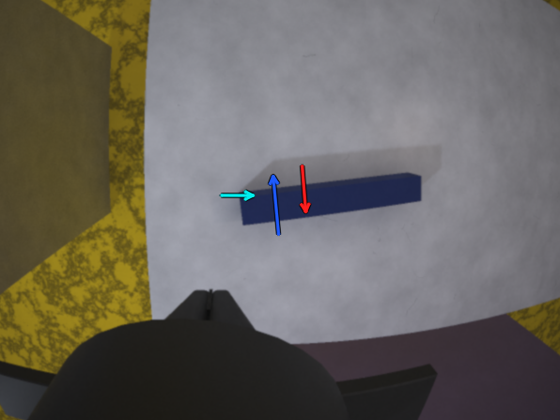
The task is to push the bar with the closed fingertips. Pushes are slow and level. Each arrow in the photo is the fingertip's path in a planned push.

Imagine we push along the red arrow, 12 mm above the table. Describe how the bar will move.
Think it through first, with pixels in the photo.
The push goes from (302, 166) to (305, 211).
In the photo, it goes mostly down.
The center of mass is at (334, 196).
The push's line passes left of the center of mass.
Pushing down, left of the center of mass, turns it counterclockwise.
Answer: It slides, and turns counterclockwise by about 20° (seen from above).
